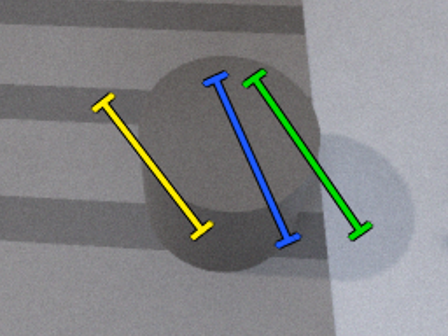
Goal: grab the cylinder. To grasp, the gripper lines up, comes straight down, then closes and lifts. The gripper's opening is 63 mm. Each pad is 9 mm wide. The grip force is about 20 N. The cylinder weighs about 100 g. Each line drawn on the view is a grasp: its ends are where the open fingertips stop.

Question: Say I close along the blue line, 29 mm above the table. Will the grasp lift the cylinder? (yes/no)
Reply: yes
